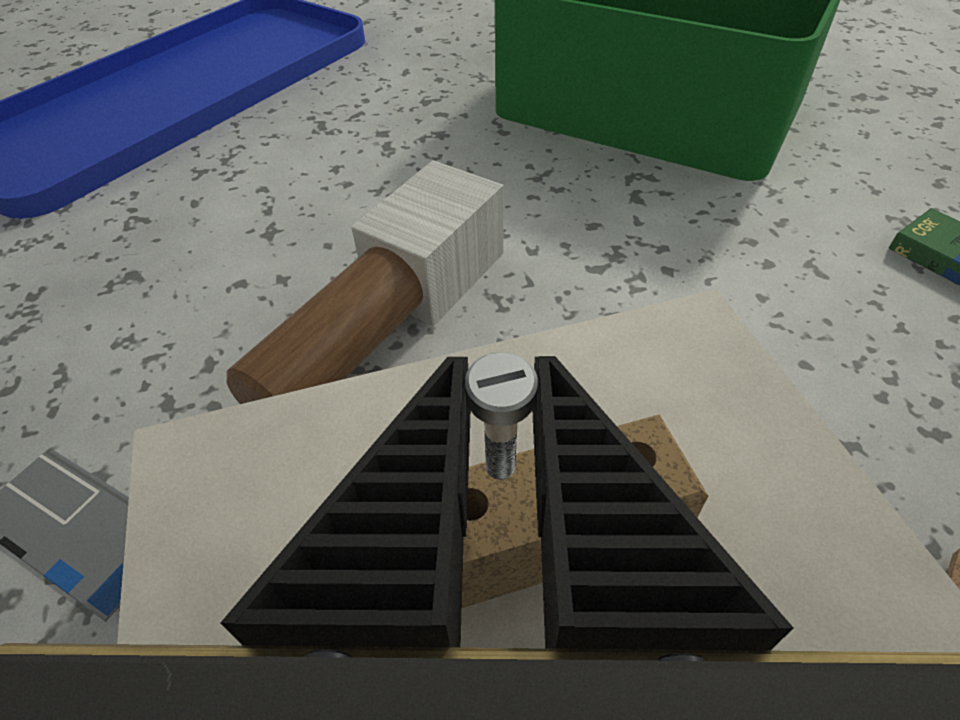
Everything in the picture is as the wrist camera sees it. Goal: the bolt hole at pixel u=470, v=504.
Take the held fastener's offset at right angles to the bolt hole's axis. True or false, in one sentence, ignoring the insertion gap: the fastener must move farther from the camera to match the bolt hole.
False, it must not move farther from the camera.
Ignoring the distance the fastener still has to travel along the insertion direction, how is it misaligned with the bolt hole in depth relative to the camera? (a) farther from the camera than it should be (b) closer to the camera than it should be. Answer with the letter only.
a
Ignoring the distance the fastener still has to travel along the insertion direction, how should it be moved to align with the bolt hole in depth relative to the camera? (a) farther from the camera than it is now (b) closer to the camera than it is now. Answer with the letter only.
b
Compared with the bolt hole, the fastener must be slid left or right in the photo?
Left
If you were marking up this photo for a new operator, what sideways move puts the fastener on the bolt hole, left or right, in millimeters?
Left, 6.2 mm
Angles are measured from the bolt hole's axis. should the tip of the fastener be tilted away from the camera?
no
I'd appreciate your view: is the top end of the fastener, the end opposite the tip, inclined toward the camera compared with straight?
Yes
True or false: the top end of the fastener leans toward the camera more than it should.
True
